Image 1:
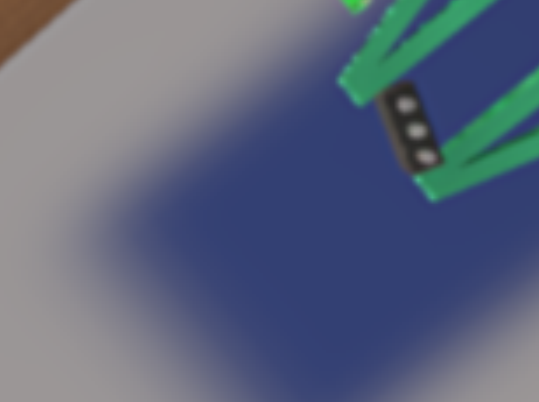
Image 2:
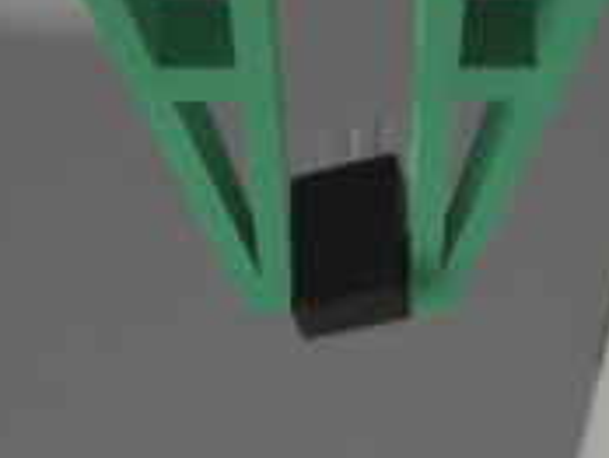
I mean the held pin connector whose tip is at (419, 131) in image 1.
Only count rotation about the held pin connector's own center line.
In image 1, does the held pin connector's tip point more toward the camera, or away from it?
toward
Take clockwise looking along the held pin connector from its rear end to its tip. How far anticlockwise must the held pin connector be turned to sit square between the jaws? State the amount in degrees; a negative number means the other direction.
-16
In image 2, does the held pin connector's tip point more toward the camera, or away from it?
away
